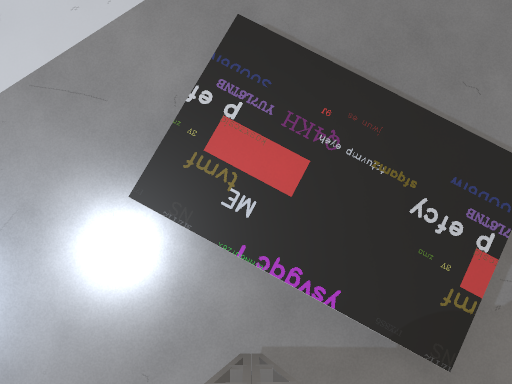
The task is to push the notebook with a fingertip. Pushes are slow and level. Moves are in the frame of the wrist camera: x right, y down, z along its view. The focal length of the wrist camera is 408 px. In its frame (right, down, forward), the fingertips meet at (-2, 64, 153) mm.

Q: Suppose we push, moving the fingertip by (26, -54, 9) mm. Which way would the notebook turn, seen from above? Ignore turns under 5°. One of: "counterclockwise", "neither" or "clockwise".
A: neither

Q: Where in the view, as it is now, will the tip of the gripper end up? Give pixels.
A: (317, 214)

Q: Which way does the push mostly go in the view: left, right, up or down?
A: up

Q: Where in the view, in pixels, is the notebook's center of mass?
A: (334, 184)

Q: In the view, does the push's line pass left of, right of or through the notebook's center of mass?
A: Through it

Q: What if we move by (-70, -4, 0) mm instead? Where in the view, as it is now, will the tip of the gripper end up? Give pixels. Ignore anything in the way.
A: (64, 349)

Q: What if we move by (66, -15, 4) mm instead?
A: (421, 316)

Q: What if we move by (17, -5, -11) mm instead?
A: (298, 358)
